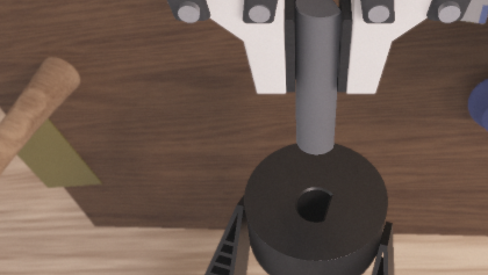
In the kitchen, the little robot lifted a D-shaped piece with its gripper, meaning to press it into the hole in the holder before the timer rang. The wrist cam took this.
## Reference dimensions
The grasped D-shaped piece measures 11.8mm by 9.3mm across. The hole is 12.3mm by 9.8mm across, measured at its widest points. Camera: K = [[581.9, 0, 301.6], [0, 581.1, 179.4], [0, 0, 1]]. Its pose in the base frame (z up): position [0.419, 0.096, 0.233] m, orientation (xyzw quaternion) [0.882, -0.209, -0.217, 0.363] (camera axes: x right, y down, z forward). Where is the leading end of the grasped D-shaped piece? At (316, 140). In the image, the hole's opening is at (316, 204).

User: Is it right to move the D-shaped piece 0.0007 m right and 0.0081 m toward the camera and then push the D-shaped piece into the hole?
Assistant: Not yet. Tilt the D-shaped piece's tail end 2° toward the camera, pivoting on its tip. Twist it 40° clockwise, as seen from its tail end. Then make that move, and slide it straight in.
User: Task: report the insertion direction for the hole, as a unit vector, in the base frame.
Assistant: [-0.56, -0.82, -0.10]
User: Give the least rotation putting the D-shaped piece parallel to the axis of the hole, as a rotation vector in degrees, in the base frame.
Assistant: [2, -1, -1]
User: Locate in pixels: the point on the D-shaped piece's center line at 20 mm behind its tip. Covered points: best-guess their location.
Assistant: (317, 90)
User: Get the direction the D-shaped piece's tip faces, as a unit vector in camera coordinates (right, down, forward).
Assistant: [0.00, 0.61, 0.79]
